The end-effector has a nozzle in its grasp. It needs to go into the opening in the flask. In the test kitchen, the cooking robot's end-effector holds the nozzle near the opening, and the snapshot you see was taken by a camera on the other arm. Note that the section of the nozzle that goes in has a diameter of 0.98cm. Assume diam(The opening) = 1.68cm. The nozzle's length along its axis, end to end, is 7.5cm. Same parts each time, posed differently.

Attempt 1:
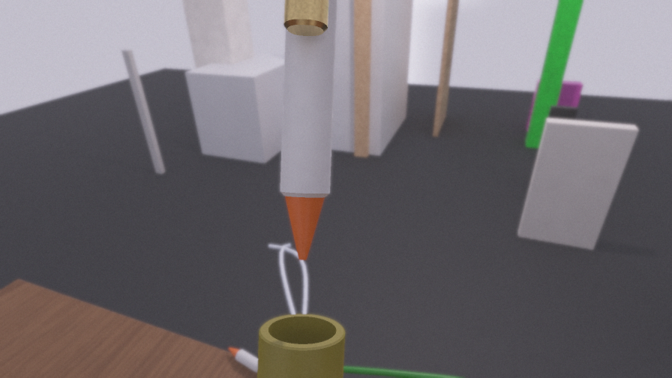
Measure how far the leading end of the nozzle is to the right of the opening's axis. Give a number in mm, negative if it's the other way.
-0.7
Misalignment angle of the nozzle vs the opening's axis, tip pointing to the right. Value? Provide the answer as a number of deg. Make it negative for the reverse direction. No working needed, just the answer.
0.3
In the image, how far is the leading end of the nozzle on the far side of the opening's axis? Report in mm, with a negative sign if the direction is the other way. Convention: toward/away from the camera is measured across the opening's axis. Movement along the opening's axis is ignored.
0.9
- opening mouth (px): [302, 329]

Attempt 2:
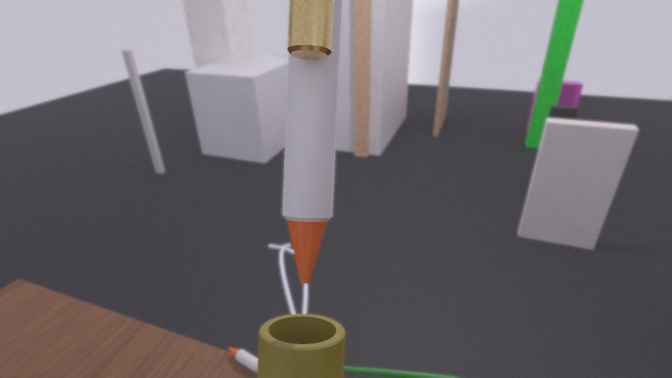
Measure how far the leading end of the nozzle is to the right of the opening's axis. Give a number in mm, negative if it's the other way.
0.0
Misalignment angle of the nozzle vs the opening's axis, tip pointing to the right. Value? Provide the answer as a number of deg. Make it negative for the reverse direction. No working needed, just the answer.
0.0
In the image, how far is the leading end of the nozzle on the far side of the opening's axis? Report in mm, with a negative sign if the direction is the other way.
0.0
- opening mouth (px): [302, 329]

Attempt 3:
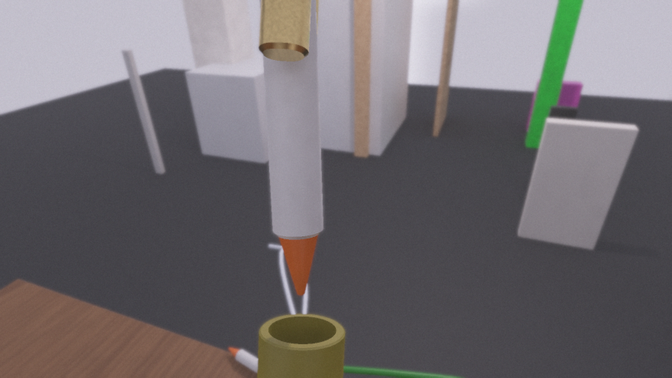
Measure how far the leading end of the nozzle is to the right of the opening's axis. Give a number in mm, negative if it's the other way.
-0.7
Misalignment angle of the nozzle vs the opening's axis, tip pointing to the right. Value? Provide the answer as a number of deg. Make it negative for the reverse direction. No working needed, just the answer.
4.6
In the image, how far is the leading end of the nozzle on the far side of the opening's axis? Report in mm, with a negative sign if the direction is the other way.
1.6
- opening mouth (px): [302, 329]

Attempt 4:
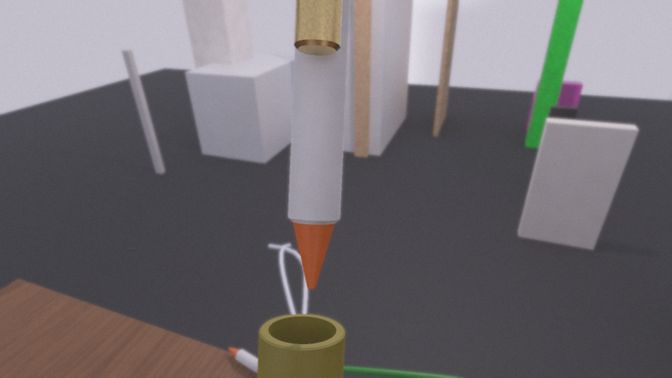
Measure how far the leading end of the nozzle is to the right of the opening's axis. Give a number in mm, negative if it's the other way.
1.6
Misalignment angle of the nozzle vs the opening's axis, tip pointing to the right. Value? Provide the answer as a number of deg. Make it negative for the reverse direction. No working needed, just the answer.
0.0
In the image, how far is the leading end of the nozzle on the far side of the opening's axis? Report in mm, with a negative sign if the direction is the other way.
-3.7
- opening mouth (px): [302, 329]

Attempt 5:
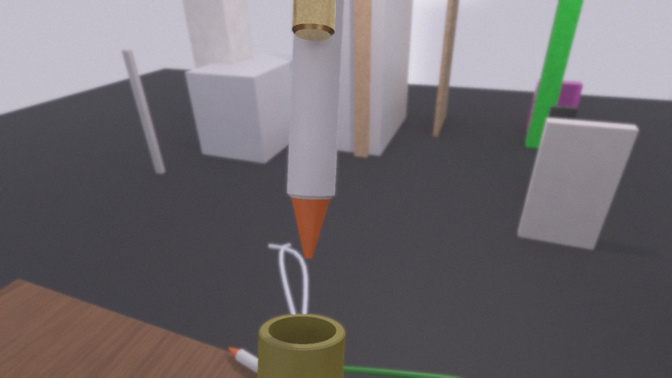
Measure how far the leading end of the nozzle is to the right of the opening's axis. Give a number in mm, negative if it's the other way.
0.6
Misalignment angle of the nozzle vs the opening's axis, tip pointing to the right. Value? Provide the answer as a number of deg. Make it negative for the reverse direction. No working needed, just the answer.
0.0
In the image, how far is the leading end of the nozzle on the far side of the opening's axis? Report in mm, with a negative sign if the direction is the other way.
5.3
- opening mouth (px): [302, 329]

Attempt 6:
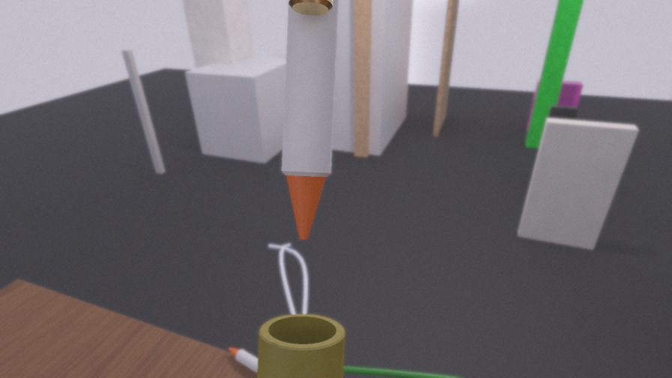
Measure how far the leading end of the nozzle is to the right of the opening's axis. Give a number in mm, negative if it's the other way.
-0.7
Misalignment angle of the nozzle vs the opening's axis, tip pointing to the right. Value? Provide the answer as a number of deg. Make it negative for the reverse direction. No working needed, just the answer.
0.0
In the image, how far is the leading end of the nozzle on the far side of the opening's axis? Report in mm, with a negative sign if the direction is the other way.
2.0
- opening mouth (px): [302, 329]

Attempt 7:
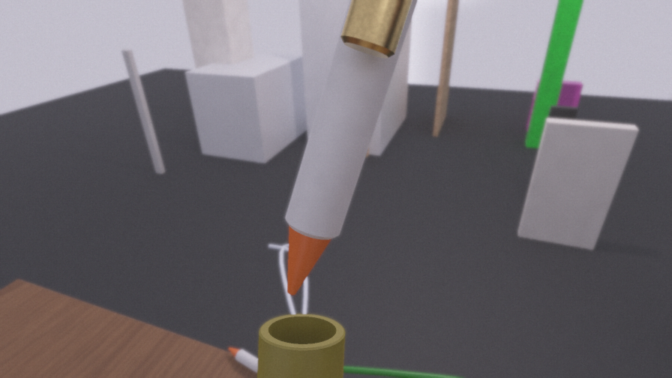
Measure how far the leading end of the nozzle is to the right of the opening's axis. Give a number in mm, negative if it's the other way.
-3.0
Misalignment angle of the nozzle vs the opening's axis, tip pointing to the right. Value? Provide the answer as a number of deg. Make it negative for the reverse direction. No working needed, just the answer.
-13.9
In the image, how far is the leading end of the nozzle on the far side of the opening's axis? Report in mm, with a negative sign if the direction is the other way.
-8.3
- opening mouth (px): [302, 329]

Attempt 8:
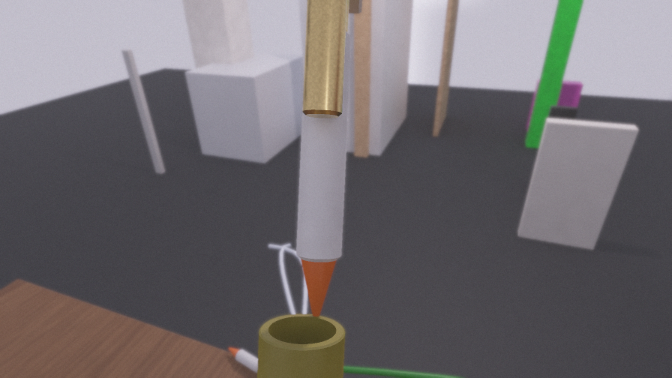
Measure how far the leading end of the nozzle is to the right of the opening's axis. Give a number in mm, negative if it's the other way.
3.3
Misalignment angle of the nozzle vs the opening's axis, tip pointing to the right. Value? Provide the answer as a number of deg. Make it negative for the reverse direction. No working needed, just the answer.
-0.1
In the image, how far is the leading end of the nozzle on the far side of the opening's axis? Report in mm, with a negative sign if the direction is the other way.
9.0
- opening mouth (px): [302, 329]
